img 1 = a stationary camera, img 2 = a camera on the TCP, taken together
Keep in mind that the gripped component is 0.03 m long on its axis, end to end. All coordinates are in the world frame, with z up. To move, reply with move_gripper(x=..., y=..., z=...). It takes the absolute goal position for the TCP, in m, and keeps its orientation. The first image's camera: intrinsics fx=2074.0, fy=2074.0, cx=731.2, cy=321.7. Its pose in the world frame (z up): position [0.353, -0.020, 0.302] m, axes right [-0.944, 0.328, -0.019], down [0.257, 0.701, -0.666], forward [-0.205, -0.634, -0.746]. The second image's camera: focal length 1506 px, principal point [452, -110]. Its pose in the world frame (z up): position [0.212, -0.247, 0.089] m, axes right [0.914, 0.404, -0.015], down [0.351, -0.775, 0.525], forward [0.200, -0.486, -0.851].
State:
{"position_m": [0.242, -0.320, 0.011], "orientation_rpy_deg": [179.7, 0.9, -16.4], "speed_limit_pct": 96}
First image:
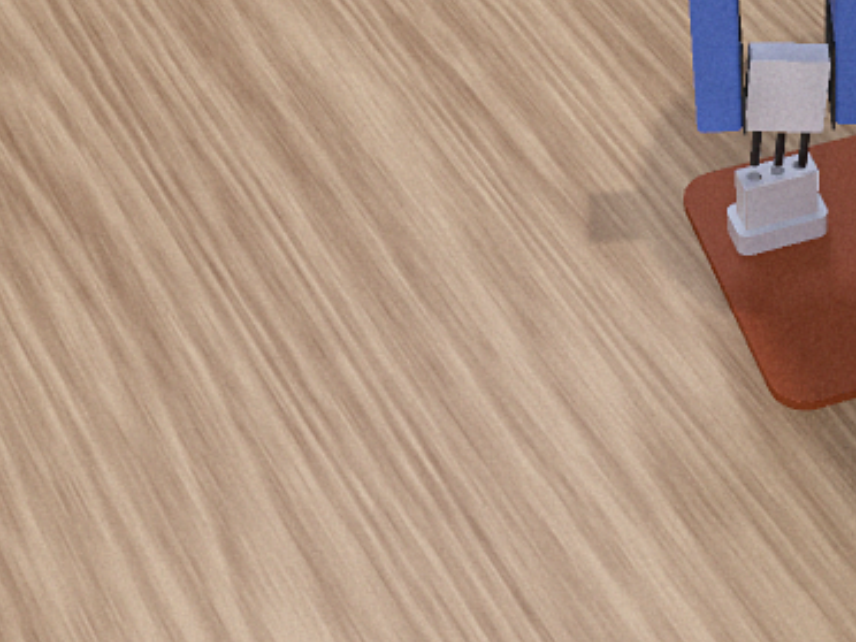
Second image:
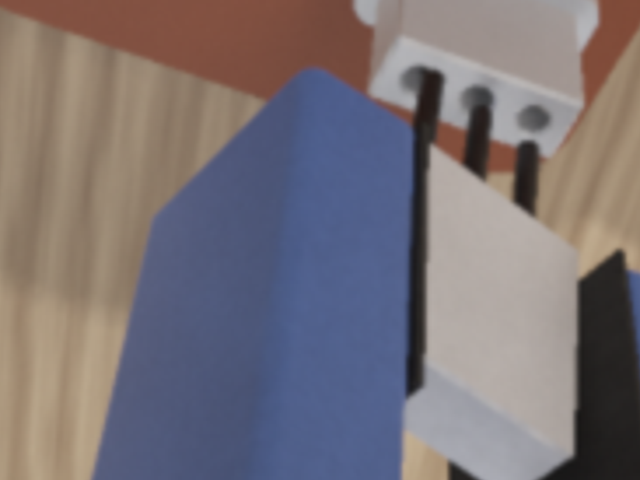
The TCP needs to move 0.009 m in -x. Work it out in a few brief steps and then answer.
Now at [0.242, -0.320, 0.011]
Move by [-0.009, 0.000, 0.000]
x: 0.242 - 0.009 = 0.233
y: -0.320 + 0.000 = -0.320
z: 0.011 + 0.000 = 0.011
=> move_gripper(x=0.233, y=-0.320, z=0.011)

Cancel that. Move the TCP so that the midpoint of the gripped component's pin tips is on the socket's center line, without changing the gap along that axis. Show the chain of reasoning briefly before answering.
Now at [0.242, -0.320, 0.011]
Move by [0.000, -0.001, 0.000]
x: 0.242 + 0.000 = 0.242
y: -0.320 - 0.001 = -0.321
z: 0.011 + 0.000 = 0.011
=> move_gripper(x=0.242, y=-0.321, z=0.011)
